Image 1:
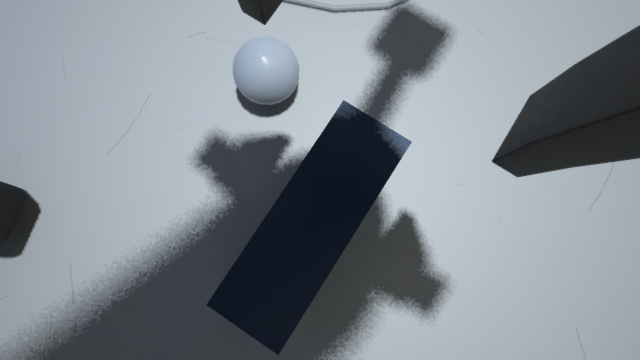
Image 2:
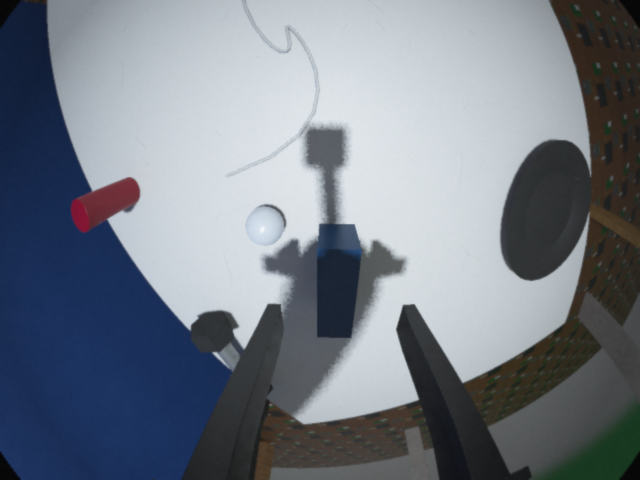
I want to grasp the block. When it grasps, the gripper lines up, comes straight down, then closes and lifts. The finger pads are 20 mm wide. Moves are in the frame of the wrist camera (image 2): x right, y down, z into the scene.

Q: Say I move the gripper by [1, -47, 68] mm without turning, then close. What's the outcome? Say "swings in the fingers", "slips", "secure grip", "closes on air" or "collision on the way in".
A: secure grip

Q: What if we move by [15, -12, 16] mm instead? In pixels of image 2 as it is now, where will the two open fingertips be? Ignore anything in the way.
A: [310, 291] and [414, 290]

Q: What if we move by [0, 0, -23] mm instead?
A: [274, 333] and [414, 333]
